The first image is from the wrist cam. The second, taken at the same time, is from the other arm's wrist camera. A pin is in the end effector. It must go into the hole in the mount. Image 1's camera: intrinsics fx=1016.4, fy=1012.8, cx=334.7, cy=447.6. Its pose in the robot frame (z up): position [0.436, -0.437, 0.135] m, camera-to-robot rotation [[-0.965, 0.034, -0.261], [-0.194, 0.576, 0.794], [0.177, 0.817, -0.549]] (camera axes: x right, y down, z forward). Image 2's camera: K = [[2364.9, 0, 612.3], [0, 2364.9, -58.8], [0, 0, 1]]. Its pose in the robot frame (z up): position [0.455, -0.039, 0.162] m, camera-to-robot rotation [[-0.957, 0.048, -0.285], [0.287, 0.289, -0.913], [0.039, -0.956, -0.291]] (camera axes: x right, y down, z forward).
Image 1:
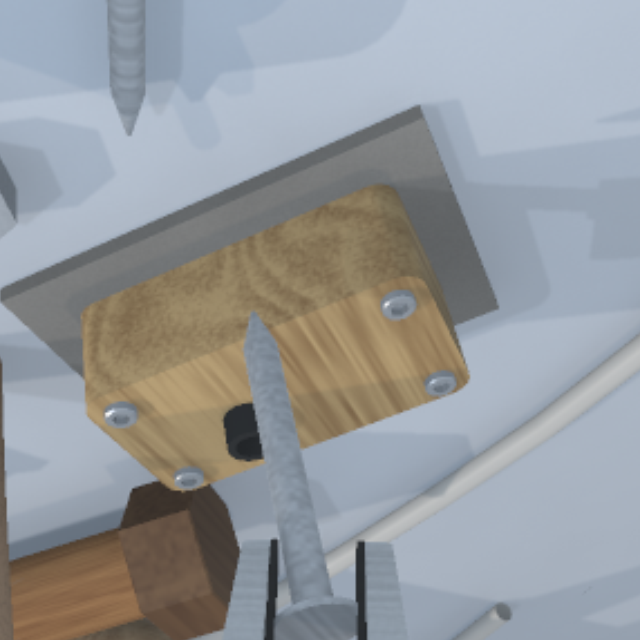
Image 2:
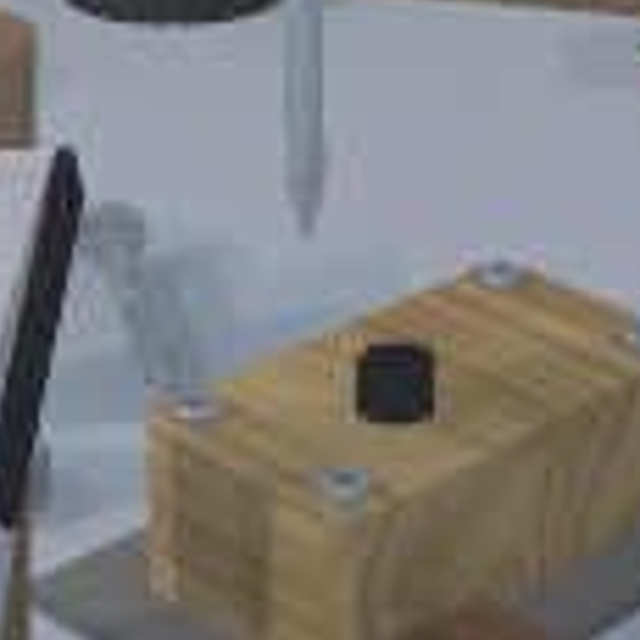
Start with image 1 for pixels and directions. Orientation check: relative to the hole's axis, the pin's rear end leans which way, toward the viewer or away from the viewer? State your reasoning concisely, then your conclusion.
If it were straight, the pin would be seen about 48° from end-on
It's seen about 44° from end-on
Its rear end leans 48 - 44 = 4° toward the viewer, so its tip points away from the viewer
So: toward
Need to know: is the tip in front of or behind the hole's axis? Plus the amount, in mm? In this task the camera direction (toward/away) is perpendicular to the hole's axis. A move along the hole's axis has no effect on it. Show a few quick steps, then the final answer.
Image 1: tip at (253, 312), hole at (253, 446)
Image 2: tip at (306, 239), hole at (396, 358)
Let g be the gap along the axis, d the offset away from image 1's camera, and s the offset to the right in image 1
s ≈ 3.7 mm
In image 1 it looks -20.0 mm out along the axis: 0.83 g + 0.56 d - 0.01 s = -20.0
In image 2 it looks 15.6 mm out along the axis: 0.89 g - 0.41 d + 0.19 s = 15.6
Solving: g = 0.2 mm, d = -35.9 mm
So: 35.9 mm in front
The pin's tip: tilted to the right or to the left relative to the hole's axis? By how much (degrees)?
1° left
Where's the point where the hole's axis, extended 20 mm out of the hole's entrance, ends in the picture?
(268, 542)
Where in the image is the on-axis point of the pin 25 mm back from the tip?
(279, 437)
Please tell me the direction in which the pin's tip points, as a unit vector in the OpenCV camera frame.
[-0.19, -0.76, 0.62]
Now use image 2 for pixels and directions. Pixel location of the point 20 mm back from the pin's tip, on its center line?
(303, 93)
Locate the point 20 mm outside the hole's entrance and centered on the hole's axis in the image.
(398, 203)
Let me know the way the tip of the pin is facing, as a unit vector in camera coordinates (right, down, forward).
[-0.01, 0.98, 0.21]
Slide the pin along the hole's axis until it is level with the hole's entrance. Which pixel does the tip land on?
(306, 240)
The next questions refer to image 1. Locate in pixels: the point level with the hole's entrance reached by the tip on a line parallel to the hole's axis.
(252, 311)
